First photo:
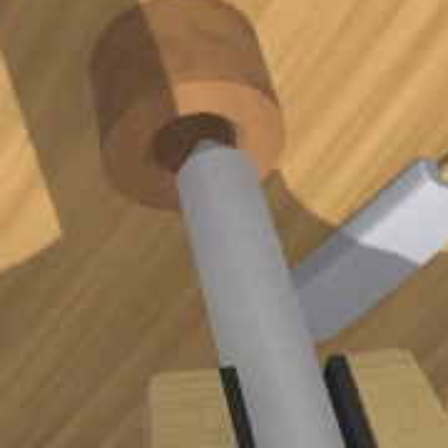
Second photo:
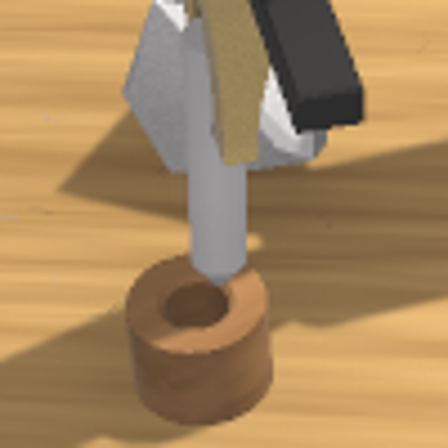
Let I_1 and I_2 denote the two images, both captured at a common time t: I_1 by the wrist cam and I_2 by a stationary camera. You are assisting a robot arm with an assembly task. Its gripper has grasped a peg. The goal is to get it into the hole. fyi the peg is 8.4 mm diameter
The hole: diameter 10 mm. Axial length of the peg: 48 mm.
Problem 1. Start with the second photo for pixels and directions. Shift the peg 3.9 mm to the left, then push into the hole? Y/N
No. Tilt the peg's back end 3 deg to the left, pivoting on its leading end. Then make that move, and guide it straight in.
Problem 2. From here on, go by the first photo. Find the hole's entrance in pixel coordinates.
[194, 149]
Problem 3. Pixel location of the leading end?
[206, 145]
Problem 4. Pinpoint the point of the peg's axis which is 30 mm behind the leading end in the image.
[267, 358]
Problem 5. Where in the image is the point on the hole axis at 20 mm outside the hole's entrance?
[225, 285]
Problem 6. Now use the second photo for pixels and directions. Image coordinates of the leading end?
[219, 280]
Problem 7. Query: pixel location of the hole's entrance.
[195, 301]
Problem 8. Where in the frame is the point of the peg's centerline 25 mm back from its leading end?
[215, 156]
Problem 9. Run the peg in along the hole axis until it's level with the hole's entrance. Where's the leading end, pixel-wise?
[221, 297]
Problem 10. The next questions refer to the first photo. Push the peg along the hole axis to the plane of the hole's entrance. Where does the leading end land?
[201, 124]
